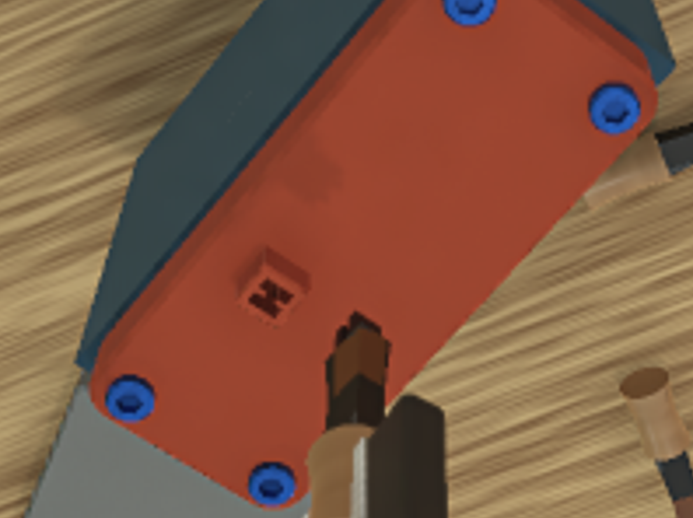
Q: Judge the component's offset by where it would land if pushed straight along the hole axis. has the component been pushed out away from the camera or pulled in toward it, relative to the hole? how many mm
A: pulled in toward the camera, 9.9 mm
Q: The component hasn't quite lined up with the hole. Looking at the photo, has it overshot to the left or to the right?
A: It has overshot to the right.
